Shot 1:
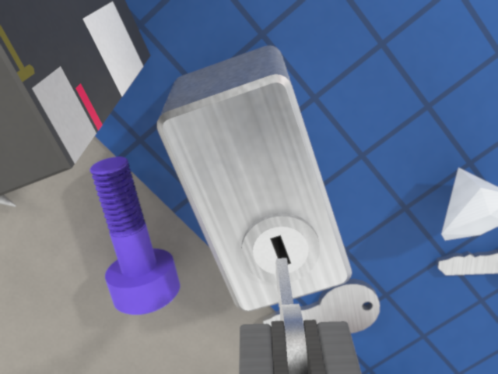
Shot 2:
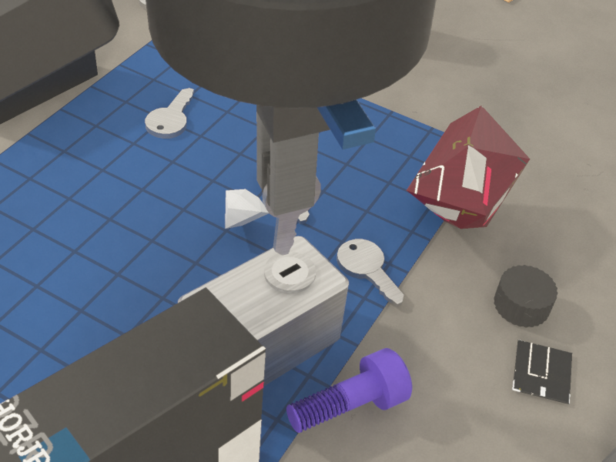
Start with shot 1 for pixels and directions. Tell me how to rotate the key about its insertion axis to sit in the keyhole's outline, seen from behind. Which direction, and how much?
Counterclockwise, 17 degrees
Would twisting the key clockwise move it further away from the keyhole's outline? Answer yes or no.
Yes
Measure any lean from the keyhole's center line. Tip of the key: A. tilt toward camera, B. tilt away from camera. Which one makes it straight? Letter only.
B
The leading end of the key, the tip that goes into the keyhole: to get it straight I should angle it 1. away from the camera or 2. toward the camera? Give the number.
1
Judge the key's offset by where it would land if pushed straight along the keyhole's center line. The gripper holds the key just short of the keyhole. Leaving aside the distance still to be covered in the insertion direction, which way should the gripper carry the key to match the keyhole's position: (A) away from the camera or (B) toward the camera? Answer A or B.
A
